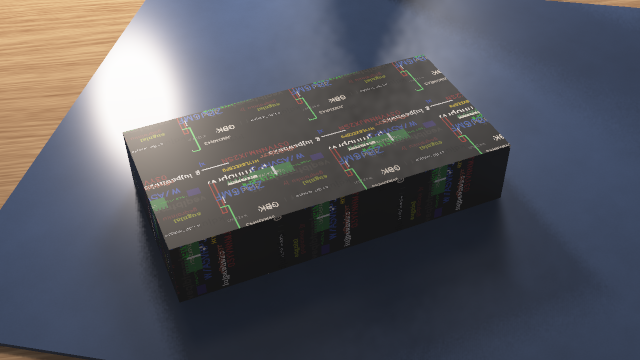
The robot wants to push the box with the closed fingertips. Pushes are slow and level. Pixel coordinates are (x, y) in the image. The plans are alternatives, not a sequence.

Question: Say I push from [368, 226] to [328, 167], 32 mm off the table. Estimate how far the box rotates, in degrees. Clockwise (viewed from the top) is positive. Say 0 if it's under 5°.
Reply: 0

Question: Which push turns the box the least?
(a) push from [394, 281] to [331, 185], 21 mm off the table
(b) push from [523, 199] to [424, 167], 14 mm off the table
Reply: (a)
